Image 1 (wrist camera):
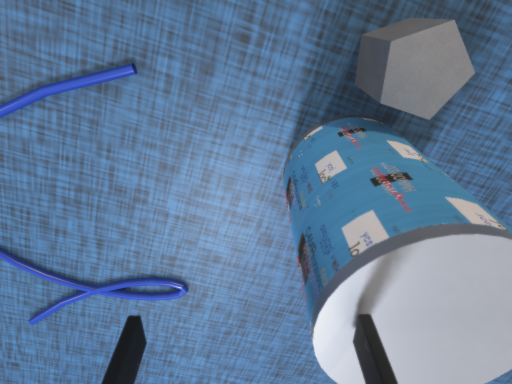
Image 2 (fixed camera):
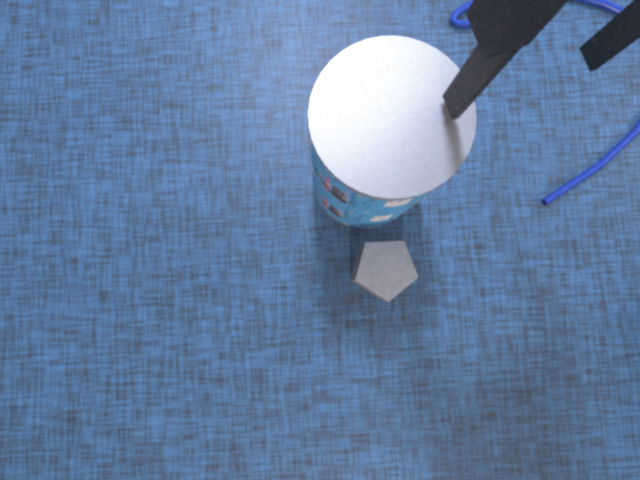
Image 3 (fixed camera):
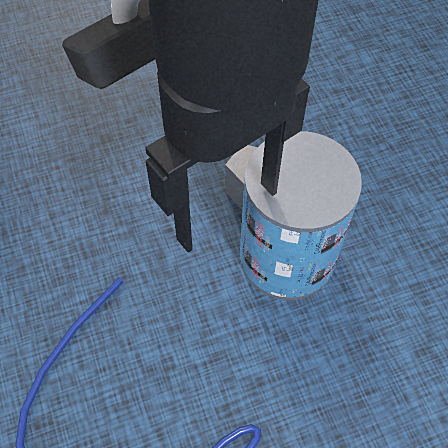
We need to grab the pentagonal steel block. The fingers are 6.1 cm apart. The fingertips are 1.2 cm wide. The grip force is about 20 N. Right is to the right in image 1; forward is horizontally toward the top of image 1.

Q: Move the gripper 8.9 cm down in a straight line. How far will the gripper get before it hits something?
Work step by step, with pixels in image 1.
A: Path of the gripper's tip: (250, 327) to (250, 185)
Height above the table: 11.2 cm to 2.3 cm
After 0.3 cm, a finger hits the can at (351, 330).
Answer: About 0.3 cm
